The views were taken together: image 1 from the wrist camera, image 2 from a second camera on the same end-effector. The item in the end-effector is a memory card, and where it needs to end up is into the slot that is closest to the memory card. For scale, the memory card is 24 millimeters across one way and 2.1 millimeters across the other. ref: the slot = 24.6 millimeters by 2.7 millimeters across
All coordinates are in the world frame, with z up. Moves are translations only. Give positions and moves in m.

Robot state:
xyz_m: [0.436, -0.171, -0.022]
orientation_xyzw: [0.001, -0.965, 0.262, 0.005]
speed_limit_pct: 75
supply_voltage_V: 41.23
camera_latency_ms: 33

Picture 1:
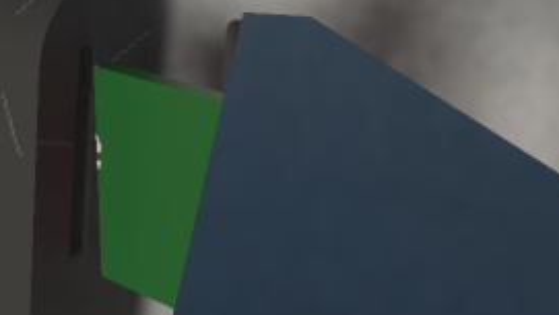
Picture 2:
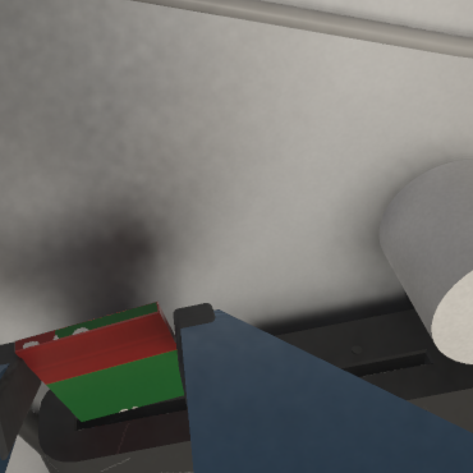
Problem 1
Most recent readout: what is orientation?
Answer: [0.001, -0.965, 0.262, 0.005]
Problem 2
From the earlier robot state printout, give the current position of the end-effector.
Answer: [0.436, -0.171, -0.022]
